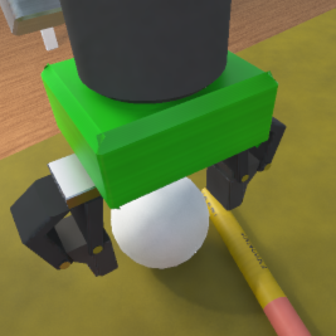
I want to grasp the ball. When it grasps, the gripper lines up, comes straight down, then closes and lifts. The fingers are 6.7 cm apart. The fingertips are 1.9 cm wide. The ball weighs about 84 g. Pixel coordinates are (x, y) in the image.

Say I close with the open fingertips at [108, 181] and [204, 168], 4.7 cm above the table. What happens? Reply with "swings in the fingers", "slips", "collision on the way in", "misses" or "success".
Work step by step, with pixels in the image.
Way in: clear.
The fingers overlap it by 1.2 cm from their tips.
They meet a corner or a slope.
That's too steep for friction to hold.
Answer: slips
